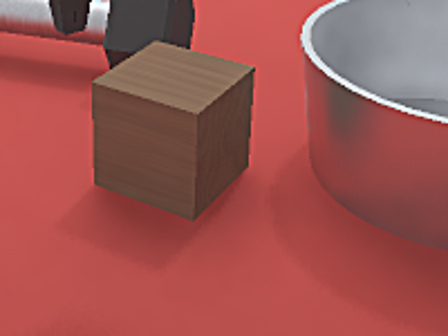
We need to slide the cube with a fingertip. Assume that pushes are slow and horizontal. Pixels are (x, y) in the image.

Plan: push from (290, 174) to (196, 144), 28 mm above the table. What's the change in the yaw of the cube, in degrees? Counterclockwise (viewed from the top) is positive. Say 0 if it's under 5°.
-15
